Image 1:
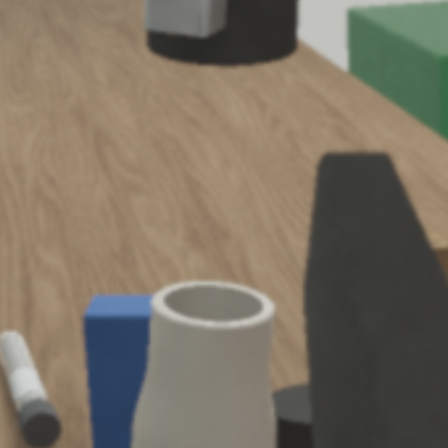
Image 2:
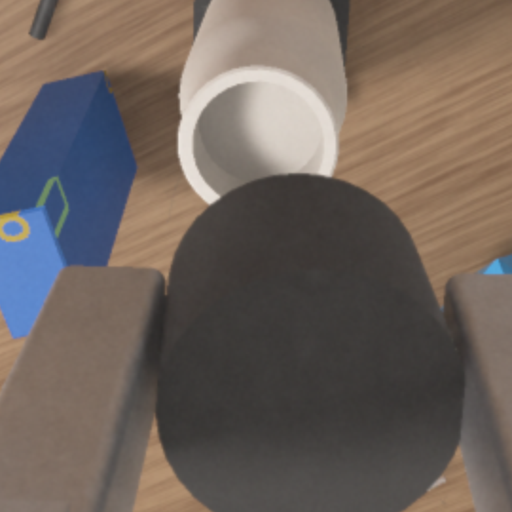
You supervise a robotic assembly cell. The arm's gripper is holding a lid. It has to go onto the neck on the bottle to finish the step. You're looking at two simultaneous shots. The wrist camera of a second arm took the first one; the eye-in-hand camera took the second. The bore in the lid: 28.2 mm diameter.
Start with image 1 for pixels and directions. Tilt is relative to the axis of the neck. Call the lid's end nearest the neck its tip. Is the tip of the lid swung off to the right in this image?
Yes.

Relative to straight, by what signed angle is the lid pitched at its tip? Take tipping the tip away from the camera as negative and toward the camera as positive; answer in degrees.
-3°

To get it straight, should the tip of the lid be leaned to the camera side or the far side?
Lean it 3° to the camera side.

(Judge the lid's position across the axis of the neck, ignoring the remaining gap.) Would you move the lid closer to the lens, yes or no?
No
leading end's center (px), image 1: [221, 46]
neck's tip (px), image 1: [213, 302]
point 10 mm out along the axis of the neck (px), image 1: [216, 260]
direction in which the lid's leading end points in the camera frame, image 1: [0.00, 0.92, 0.39]
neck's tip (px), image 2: [258, 146]
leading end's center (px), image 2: [295, 293]
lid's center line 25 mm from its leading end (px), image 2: [311, 403]
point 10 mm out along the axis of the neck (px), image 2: [256, 164]
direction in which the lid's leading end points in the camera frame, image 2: [-0.03, -0.40, 0.92]
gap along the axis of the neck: 58.7 mm
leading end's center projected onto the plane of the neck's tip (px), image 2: [296, 146]
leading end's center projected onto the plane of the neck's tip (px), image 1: [203, 312]

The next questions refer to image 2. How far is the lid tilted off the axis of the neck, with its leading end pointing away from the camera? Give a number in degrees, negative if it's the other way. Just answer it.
-1
